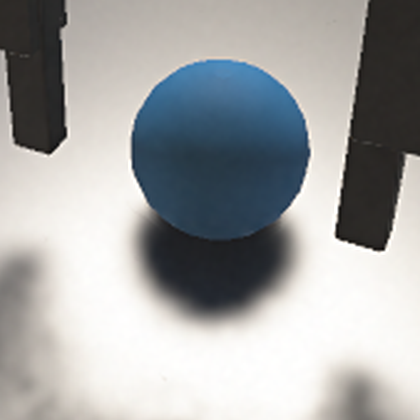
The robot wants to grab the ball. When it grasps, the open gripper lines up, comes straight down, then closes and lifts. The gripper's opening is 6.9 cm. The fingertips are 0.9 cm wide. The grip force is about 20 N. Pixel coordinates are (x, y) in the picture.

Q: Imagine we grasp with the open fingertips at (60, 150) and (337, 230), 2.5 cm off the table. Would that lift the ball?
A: No.
